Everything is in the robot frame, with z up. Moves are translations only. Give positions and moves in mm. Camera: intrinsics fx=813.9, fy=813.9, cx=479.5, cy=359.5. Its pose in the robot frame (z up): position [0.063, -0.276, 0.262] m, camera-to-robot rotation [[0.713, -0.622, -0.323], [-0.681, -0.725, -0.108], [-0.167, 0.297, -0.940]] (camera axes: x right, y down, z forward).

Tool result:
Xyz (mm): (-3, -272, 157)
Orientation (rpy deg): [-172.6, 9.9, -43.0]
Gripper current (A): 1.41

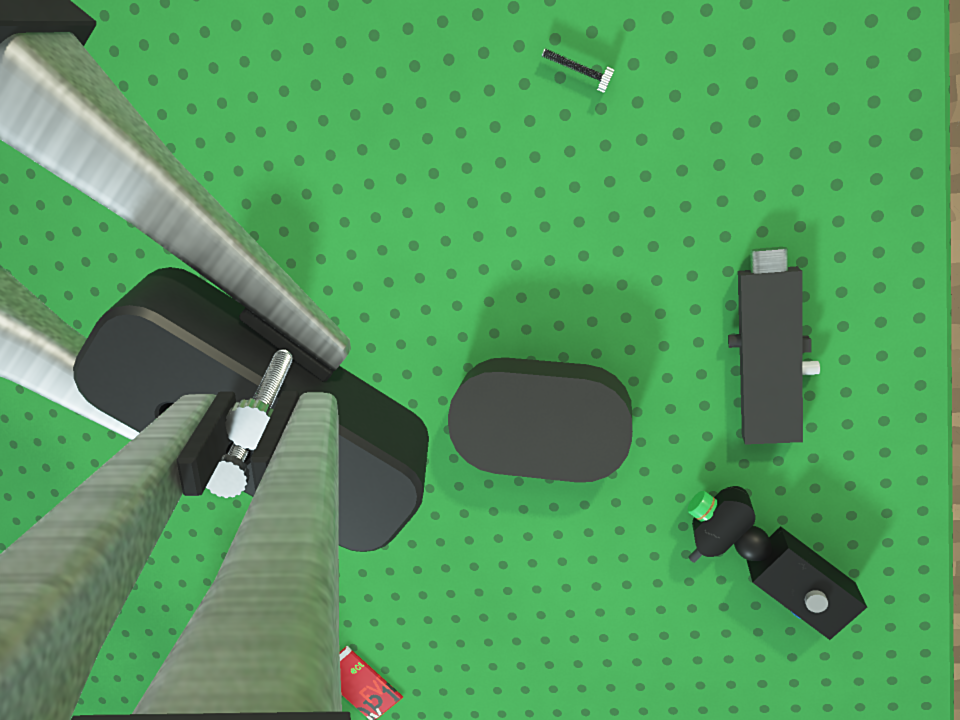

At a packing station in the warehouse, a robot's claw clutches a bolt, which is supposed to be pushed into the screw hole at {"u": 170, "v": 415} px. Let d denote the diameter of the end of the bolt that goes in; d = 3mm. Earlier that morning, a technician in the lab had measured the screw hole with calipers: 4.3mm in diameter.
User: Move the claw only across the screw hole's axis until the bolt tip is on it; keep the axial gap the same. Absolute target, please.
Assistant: (-25, -266, 159)
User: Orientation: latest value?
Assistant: [-172.6, 9.9, -43.0]
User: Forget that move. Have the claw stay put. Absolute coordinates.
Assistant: (-3, -272, 157)
